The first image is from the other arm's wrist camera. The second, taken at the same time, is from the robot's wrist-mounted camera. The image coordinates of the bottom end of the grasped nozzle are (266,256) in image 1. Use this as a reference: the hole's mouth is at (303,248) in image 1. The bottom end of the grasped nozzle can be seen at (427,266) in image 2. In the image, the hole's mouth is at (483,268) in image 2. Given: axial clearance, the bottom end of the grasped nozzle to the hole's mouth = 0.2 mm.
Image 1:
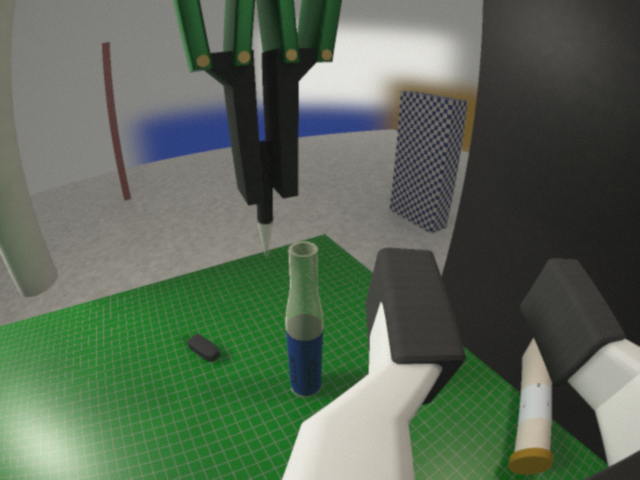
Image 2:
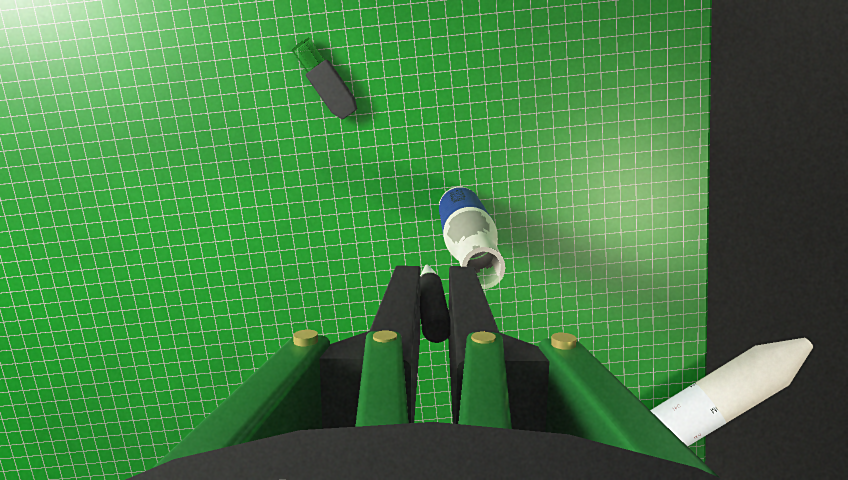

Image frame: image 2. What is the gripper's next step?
Shift the grasped nozzle 20.0 mm right and 5.0 mm to the far side. Then push it straight in.
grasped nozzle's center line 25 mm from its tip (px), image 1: (265,213)
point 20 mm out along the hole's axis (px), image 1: (302,216)
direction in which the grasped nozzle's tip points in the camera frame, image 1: [-0.04, 0.88, 0.48]
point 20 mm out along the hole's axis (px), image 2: (489,284)
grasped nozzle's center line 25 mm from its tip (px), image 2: (430,287)
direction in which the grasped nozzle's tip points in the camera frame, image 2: [-0.04, -0.23, 0.97]
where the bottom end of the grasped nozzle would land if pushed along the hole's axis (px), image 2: (427,266)
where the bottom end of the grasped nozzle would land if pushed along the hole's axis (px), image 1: (266,256)
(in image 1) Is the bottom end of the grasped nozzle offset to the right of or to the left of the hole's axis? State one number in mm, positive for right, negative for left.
-19.8
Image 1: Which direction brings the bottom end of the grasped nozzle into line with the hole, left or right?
right
